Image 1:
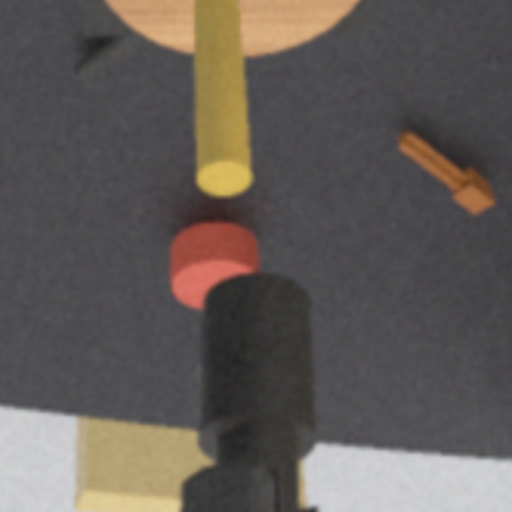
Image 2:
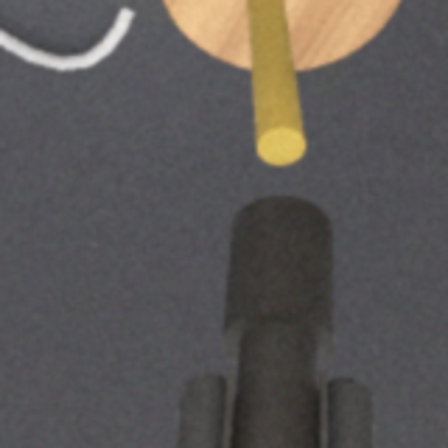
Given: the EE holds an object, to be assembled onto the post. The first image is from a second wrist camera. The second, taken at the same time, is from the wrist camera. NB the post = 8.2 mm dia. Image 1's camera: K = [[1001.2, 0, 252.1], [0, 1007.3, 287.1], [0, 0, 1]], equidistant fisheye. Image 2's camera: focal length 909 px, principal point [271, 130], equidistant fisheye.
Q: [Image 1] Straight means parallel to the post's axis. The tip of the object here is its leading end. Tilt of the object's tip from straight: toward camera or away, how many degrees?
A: Away, 4°
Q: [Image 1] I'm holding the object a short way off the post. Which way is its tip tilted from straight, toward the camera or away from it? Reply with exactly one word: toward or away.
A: away
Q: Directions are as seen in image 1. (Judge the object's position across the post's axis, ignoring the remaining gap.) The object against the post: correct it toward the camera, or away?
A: away
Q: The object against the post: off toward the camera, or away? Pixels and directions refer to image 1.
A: toward the camera
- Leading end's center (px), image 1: [256, 304]
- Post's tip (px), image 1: [224, 178]
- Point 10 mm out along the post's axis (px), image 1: [226, 231]
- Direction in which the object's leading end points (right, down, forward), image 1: [0.00, -0.80, 0.61]
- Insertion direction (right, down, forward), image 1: [-0.05, -0.84, 0.54]
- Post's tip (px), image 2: [281, 146]
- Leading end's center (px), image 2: [282, 230]
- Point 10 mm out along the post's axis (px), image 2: [285, 186]
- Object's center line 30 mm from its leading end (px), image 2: [276, 403]
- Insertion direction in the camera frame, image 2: [-0.06, -0.62, 0.78]
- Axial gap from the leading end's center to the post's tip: 2.5 cm
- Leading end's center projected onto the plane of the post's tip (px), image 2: [271, 125]
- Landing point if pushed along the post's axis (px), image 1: [247, 162]
